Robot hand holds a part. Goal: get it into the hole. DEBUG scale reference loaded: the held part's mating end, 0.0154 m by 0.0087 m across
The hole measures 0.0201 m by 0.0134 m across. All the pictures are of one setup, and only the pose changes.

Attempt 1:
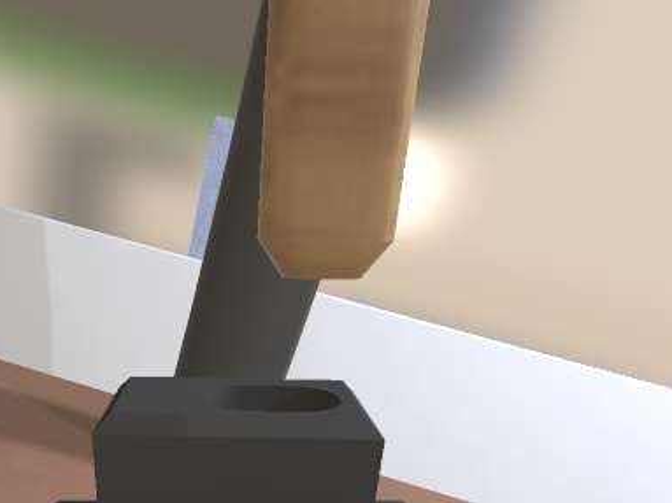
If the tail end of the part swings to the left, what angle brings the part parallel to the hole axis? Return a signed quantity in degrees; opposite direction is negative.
0

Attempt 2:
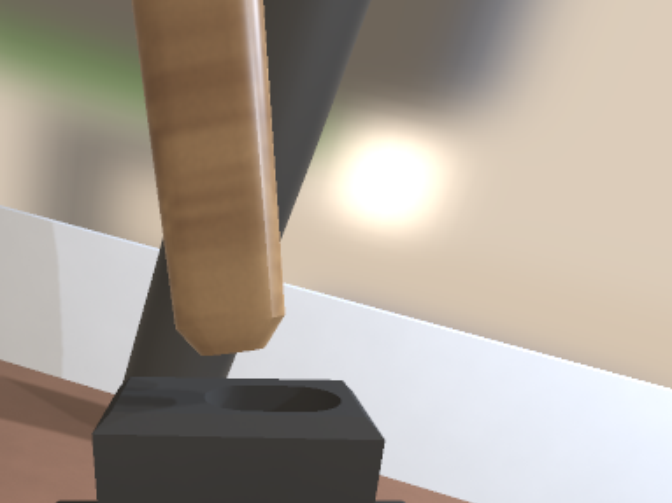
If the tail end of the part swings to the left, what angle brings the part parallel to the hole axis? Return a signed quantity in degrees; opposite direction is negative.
-8

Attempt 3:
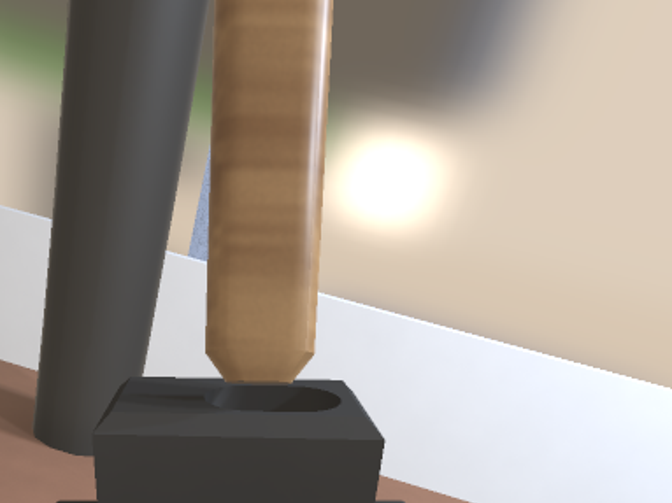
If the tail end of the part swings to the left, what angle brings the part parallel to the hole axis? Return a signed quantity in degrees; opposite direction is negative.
-1

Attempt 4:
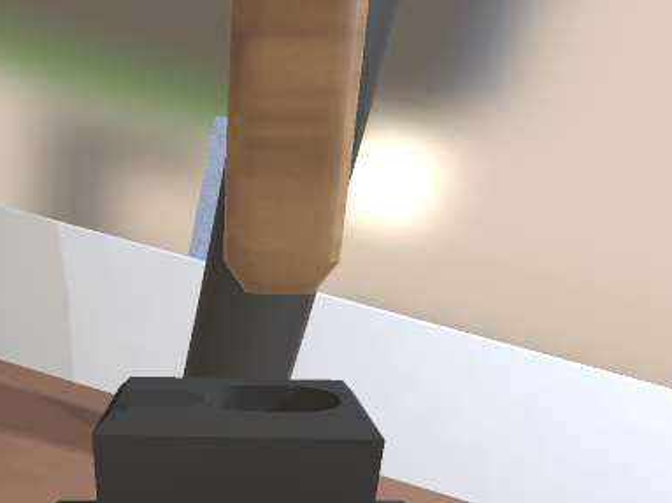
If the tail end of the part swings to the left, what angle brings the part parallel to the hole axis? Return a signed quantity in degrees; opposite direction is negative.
0

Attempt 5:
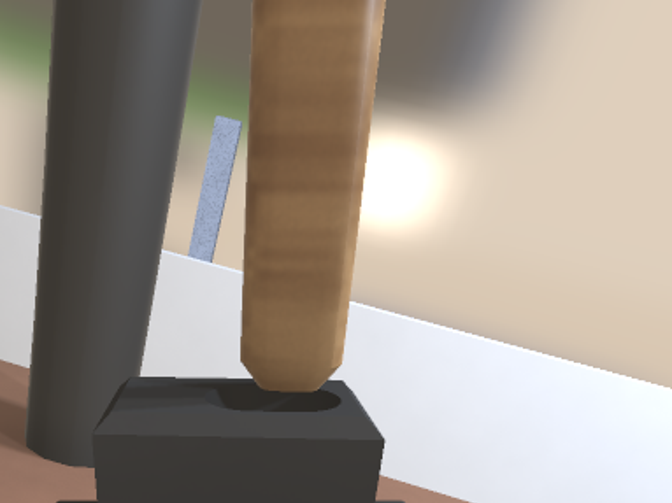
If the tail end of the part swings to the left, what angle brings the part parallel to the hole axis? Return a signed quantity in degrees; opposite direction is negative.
0

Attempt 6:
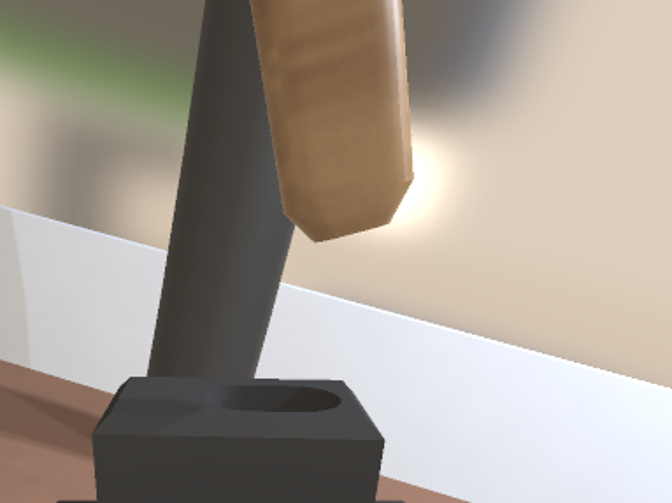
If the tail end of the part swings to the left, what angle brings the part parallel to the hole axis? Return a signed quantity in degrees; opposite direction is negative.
-14
